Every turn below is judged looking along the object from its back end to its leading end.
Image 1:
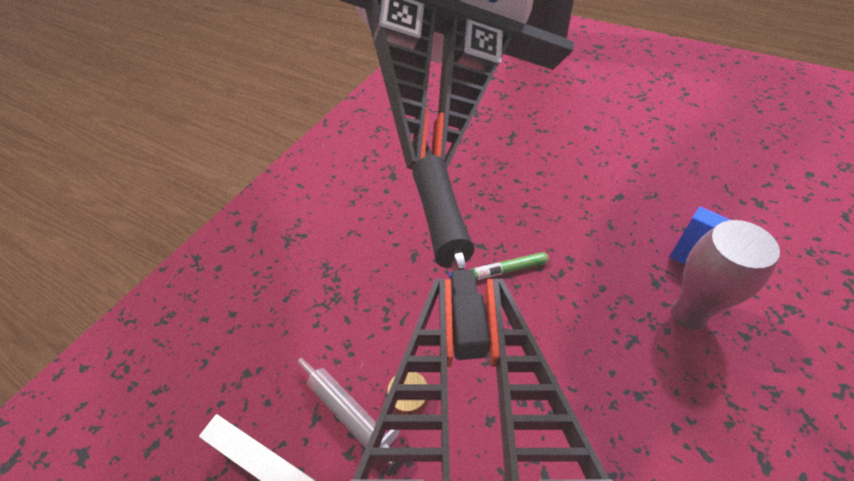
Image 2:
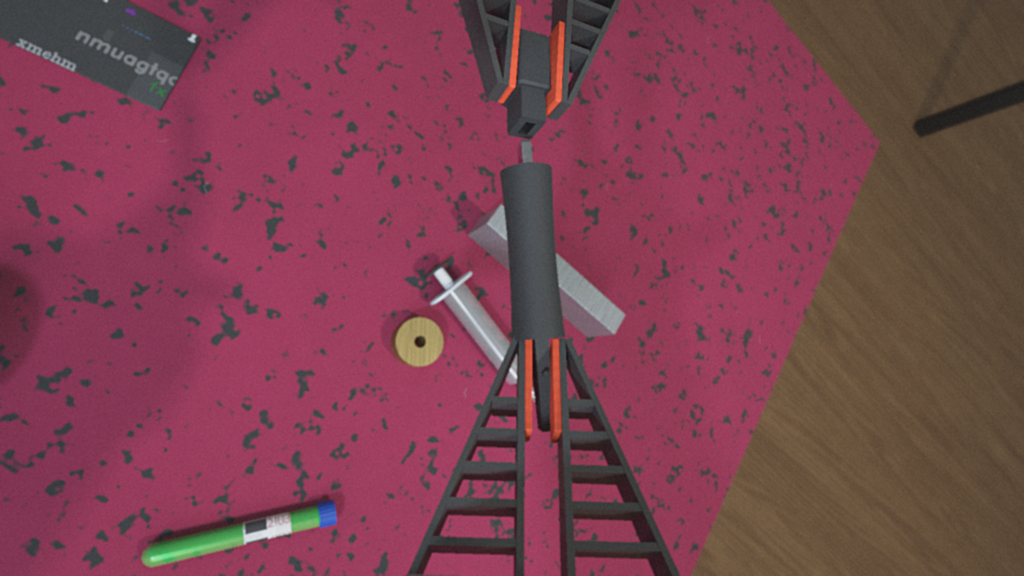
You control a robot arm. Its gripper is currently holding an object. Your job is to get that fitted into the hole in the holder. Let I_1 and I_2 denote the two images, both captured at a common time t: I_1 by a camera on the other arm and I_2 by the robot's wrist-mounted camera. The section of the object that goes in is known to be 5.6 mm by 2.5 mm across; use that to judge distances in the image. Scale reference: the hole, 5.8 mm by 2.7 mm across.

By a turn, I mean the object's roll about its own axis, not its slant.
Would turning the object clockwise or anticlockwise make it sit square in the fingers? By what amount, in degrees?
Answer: anticlockwise, 8°
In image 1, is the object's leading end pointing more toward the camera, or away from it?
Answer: toward
